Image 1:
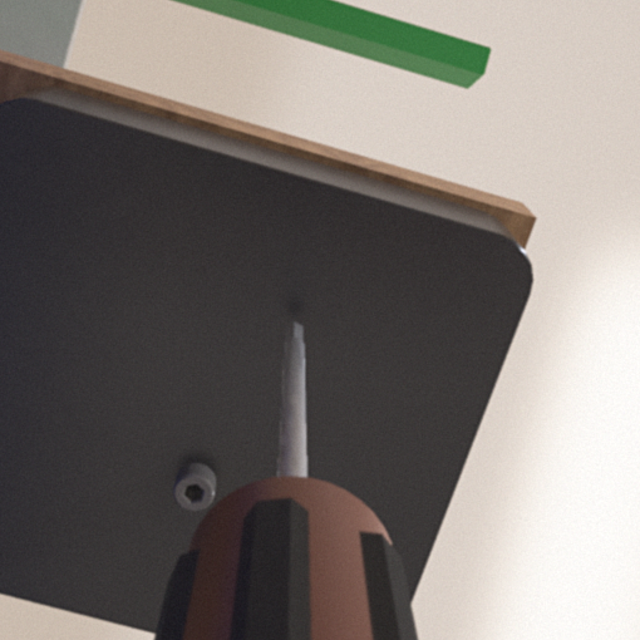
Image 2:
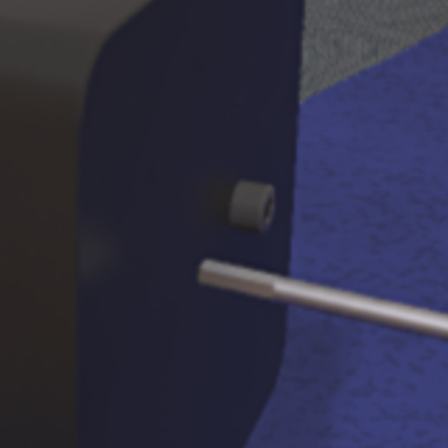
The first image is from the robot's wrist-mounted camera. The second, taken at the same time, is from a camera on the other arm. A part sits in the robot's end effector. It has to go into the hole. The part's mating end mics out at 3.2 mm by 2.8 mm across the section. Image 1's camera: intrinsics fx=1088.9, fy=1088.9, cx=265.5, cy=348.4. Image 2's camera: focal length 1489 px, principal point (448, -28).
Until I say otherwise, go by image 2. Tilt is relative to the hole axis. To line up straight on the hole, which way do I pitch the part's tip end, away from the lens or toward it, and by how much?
Toward the lens, 3°
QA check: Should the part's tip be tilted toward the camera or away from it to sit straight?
The tip should be tilted 3° toward the camera.
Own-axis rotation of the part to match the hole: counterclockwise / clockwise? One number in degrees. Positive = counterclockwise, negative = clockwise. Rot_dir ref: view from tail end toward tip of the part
-16
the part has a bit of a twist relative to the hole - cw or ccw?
ccw
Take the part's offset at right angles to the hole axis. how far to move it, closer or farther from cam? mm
farther, 33.8 mm
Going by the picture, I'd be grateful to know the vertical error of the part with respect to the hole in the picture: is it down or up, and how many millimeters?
Down, 9.6 mm
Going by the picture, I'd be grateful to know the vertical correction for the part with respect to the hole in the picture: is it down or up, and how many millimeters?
Up, 9.6 mm
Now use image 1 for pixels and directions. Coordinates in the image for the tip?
(294, 330)
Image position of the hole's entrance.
(193, 493)
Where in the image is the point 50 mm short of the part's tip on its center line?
(292, 435)
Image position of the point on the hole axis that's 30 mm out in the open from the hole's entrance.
(175, 586)
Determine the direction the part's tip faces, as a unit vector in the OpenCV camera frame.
[0.03, -0.27, 0.96]
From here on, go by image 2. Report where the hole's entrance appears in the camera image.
(268, 210)
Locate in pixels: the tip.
(202, 271)
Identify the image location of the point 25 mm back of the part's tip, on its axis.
(392, 315)
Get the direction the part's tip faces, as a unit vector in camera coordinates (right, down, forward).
[-0.96, -0.17, 0.20]
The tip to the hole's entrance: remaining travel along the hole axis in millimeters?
1.3 mm
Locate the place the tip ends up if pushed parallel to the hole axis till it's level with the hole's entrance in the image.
(191, 270)
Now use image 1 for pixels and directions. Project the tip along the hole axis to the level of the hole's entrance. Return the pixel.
(294, 327)
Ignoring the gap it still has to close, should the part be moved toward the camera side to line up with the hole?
No
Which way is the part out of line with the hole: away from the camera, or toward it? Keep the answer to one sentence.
It is out of line toward the camera.
